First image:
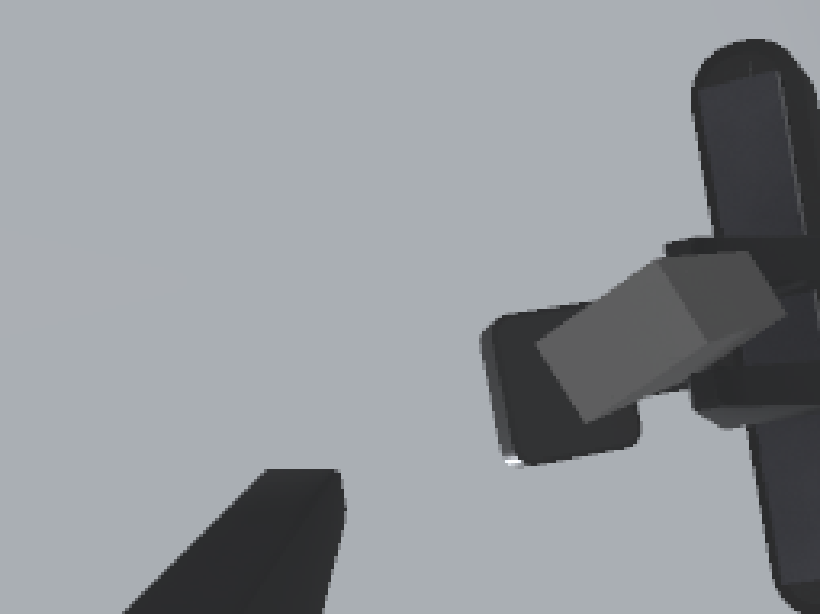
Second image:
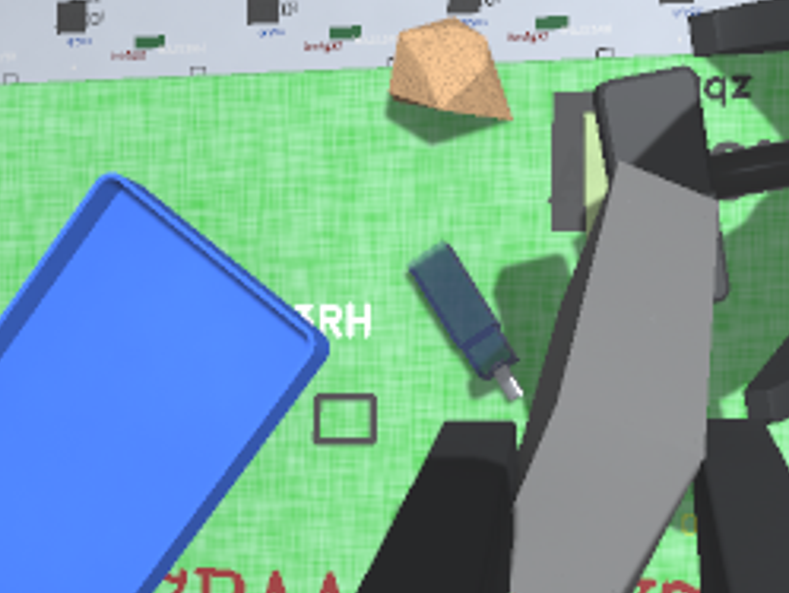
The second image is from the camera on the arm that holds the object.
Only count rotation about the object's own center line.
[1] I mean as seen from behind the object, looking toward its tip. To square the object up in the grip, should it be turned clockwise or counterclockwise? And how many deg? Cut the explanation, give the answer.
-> Counterclockwise, 21 degrees

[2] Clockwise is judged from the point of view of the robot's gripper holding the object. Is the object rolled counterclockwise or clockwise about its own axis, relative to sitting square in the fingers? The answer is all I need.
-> Clockwise
